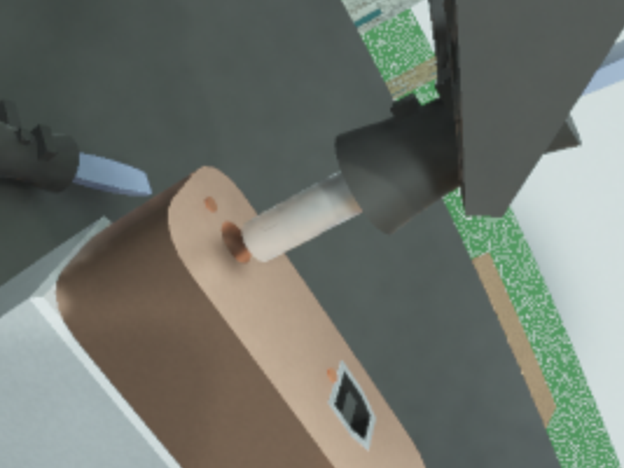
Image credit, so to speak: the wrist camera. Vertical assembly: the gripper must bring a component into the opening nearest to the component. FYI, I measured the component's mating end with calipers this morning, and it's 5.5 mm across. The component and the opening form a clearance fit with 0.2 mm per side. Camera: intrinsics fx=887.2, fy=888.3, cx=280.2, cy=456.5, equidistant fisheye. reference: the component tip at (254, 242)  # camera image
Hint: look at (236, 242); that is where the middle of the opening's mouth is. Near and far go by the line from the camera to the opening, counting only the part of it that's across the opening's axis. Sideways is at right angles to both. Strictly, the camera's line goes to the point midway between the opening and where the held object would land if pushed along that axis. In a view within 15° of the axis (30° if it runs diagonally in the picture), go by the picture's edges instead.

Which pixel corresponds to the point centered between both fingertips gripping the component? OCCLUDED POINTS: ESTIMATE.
(468, 144)

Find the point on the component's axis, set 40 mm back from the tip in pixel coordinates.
(550, 93)

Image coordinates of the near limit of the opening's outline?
(226, 247)

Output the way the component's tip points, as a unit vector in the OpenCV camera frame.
[-0.81, 0.32, 0.50]

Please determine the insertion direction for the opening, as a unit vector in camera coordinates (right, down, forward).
[-0.81, 0.32, 0.50]

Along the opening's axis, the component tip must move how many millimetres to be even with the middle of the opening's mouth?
2 mm

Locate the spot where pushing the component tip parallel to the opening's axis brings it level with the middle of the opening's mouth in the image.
(242, 248)

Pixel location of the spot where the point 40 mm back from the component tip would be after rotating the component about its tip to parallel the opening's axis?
(550, 93)

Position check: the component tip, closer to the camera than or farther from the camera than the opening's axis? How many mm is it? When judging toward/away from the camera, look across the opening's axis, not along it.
Farther, 1 mm
